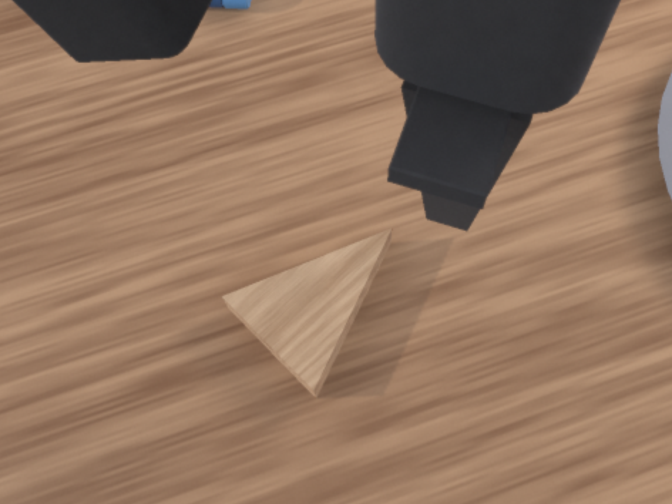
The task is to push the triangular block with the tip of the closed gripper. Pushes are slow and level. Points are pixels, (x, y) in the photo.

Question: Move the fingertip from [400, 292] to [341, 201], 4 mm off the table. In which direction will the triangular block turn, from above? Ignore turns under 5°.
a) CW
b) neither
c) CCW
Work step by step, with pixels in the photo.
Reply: In the photo, it goes mostly up.
The center of mass is at [311, 308].
The push's line passes right of the center of mass.
Pushing up, right of the center of mass, turns it counterclockwise.
Answer: c
